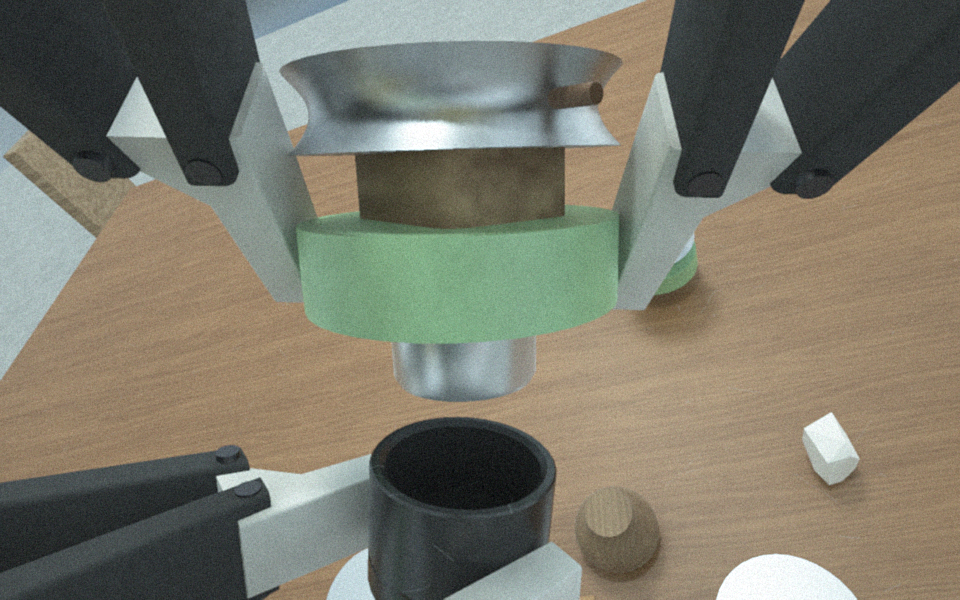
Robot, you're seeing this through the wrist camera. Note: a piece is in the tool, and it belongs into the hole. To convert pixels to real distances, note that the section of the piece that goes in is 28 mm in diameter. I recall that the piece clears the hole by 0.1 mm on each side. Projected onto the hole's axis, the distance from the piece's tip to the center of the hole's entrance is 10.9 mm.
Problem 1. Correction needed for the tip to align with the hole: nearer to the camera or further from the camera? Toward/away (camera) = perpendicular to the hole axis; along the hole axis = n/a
Nearer
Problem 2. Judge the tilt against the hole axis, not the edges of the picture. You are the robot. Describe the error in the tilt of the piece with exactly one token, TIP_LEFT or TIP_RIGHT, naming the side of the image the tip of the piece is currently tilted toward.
TIP_RIGHT
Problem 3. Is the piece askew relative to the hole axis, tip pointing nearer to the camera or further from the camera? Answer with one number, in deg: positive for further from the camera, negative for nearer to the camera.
-1.3
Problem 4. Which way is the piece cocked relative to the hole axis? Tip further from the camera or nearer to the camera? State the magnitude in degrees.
1.3° nearer
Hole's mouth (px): [463, 458]
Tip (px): [465, 374]
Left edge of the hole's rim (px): [385, 454]
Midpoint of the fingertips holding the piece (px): [461, 271]
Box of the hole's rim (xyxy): [384, 422, 541, 505]
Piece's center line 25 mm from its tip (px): [460, 249]
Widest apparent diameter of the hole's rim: 157 px
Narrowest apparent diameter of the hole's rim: 83 px
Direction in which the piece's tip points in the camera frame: [0.03, 0.97, 0.24]
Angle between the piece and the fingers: 44.5°
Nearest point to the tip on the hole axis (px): [467, 403]
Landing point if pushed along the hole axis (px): [462, 424]
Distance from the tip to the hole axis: 13.2 mm
